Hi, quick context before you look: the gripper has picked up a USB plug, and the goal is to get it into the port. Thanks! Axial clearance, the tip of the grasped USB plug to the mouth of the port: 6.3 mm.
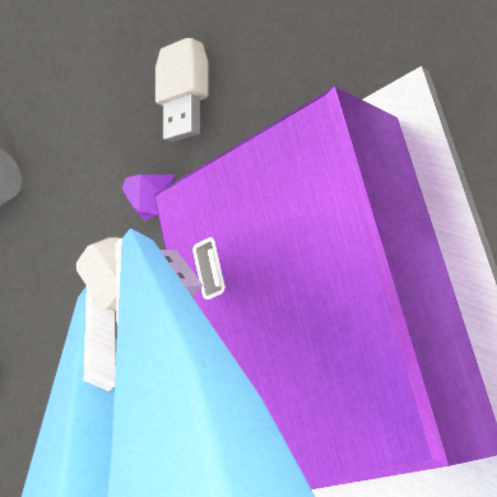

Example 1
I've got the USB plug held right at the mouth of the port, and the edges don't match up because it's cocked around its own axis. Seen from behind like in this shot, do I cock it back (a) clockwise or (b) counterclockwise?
a
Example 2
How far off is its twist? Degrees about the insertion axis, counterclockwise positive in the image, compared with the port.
+23.6
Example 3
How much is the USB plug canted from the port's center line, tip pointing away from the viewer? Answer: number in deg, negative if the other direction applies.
3.8
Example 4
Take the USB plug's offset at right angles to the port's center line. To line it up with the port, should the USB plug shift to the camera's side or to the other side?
the camera's side
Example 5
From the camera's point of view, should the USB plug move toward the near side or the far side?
Toward the near side.
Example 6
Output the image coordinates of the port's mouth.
x=208, y=268
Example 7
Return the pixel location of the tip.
x=184, y=273
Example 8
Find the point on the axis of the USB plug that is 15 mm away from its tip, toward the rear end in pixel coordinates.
x=143, y=274
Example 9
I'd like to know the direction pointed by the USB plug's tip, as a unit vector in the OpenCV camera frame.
[0.69, -0.03, 0.72]
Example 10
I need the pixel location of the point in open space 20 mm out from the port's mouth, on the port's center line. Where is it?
x=151, y=260
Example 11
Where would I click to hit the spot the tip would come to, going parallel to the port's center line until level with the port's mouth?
x=201, y=275
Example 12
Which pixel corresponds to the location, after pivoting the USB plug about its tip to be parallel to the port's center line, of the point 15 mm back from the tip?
x=140, y=267
